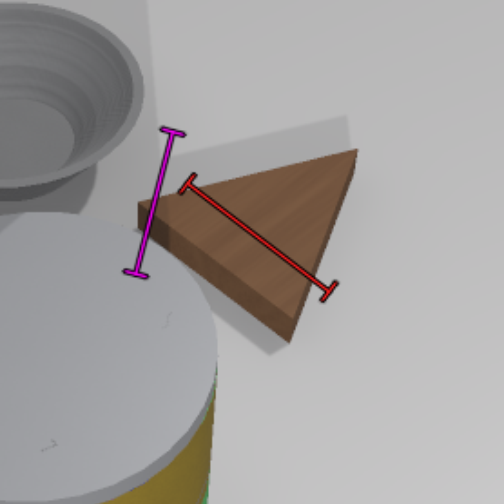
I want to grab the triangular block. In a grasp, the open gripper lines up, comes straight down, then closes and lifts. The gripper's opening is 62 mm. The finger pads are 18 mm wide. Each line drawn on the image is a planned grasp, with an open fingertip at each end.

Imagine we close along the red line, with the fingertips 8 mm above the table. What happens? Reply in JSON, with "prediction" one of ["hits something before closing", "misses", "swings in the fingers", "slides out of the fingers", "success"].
{"prediction": "success"}
